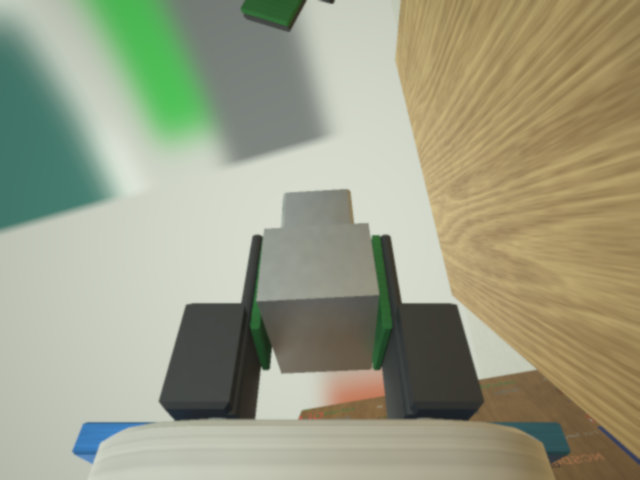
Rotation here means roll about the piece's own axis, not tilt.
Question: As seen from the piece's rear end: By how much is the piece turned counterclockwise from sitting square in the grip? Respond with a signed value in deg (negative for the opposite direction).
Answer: 3.3

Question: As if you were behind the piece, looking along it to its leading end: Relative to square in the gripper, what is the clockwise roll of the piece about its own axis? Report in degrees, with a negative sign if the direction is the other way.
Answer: -3.3

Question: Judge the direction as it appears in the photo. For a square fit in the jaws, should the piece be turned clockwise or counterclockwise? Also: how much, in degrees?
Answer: 3.3 degrees clockwise

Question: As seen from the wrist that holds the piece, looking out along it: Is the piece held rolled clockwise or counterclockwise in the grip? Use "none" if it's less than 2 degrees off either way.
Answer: Counterclockwise
